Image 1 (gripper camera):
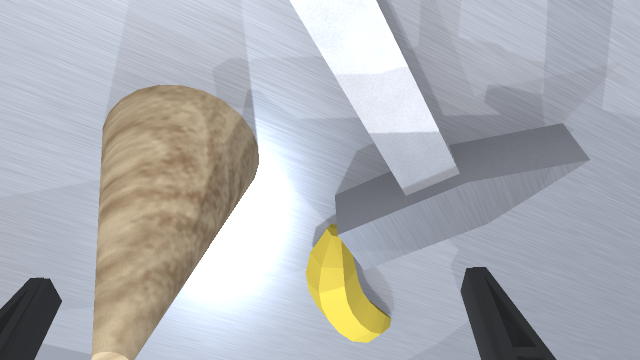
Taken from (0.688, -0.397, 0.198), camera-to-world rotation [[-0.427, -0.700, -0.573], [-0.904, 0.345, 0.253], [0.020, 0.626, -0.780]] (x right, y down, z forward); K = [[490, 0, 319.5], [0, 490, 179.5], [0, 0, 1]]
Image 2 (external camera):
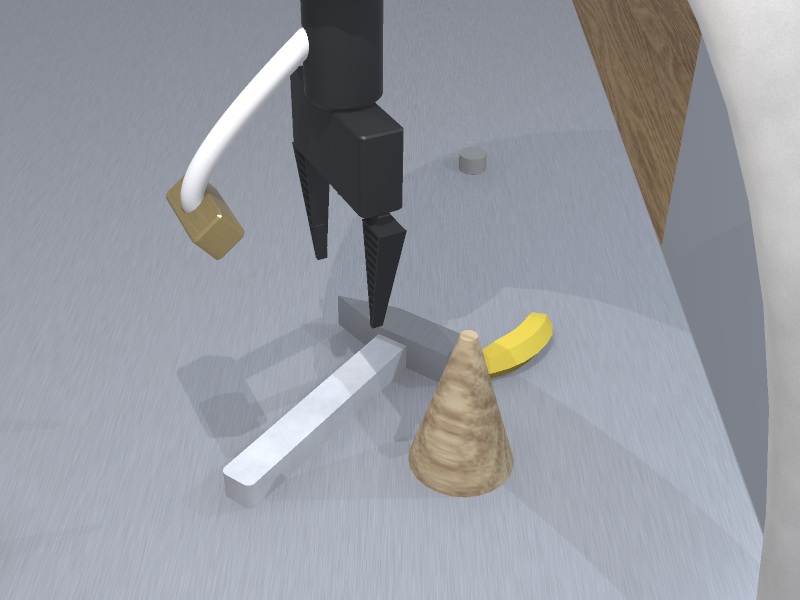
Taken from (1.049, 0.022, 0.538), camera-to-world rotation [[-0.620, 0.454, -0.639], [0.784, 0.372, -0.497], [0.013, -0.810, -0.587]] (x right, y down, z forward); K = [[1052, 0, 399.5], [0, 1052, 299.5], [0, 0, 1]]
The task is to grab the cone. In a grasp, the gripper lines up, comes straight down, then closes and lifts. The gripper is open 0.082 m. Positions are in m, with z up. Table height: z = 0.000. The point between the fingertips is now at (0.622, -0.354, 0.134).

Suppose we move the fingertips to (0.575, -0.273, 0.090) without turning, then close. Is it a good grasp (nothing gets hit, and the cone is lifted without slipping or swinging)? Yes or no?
No

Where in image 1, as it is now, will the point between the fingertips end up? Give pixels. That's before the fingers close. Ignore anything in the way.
(140, 327)

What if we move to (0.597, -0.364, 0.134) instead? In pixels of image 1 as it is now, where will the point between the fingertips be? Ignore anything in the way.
(354, 334)

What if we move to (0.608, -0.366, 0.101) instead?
(336, 202)

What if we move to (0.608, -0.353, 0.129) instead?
(287, 301)

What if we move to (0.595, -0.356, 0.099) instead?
(322, 240)

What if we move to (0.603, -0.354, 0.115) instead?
(303, 267)

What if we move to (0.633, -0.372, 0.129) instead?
(314, 201)

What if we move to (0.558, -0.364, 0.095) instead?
(388, 292)
